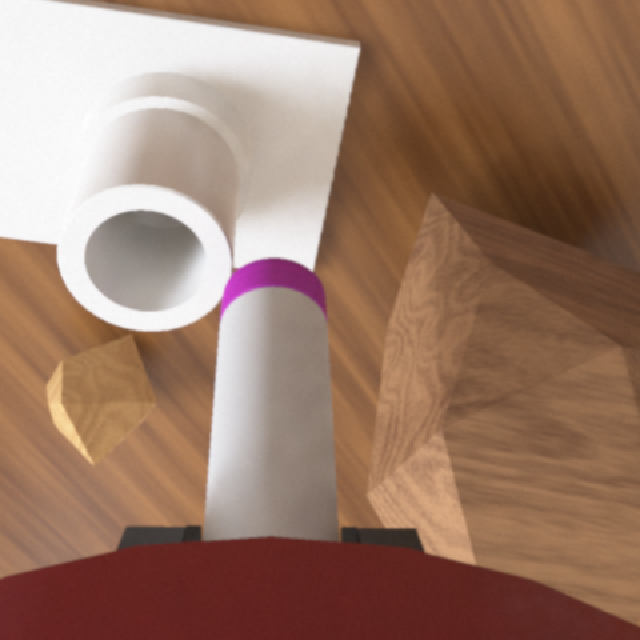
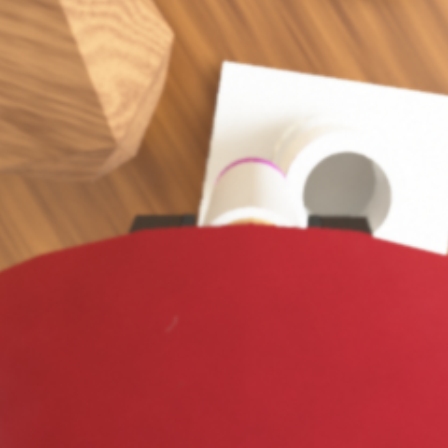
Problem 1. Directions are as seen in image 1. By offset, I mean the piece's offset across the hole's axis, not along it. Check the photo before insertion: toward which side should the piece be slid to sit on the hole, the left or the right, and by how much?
The left, 20.2 mm

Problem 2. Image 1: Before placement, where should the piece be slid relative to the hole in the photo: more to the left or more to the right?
It should be slid more to the left.

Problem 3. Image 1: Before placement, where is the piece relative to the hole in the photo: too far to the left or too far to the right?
It's too far to the right.
